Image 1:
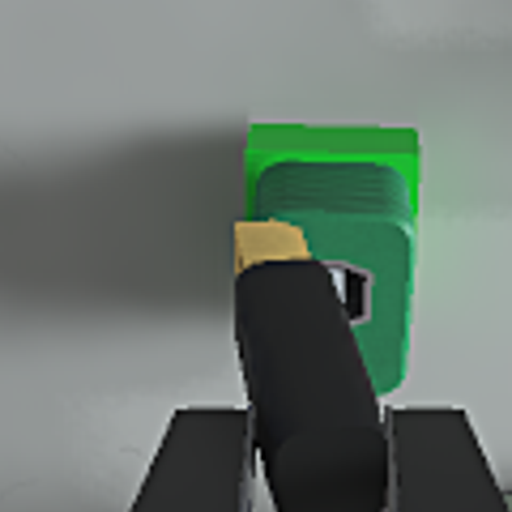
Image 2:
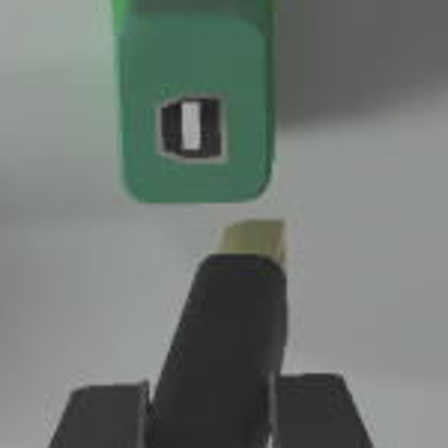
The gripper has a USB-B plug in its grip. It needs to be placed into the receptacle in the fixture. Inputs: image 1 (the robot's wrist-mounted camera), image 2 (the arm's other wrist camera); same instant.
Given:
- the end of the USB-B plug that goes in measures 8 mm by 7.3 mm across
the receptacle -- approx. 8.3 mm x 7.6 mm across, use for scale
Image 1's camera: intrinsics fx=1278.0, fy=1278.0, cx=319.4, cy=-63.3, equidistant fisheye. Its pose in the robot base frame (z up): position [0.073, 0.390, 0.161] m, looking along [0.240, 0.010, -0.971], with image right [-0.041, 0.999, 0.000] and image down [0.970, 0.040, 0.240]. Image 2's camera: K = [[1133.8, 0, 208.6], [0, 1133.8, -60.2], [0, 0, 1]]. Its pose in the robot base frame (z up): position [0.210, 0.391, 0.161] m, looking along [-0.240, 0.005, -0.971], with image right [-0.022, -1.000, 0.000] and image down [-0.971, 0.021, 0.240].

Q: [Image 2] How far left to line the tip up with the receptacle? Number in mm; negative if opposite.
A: 7.9

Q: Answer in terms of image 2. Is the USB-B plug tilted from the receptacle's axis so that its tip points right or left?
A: right

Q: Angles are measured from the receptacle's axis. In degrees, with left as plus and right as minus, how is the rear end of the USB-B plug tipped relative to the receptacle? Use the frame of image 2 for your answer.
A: +10°

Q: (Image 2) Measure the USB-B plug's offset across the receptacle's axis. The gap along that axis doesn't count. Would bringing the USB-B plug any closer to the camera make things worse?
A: No

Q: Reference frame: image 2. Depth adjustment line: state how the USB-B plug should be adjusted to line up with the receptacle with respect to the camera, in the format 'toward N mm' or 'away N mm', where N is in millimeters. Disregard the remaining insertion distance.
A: toward 11.4 mm
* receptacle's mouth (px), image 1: (334, 295)
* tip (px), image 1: (267, 251)
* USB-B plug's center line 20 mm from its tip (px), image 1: (294, 349)
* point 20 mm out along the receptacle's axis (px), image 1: (335, 386)
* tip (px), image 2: (256, 247)
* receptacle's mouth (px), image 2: (190, 128)
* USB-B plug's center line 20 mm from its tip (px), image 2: (232, 340)
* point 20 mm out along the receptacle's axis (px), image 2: (188, 199)
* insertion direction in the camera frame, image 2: [0.00, -0.24, 0.97]
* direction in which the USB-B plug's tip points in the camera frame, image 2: [0.17, -0.23, 0.96]
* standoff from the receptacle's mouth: 10.5 mm
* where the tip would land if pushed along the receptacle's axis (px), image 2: (253, 207)
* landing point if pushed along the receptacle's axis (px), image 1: (271, 210)
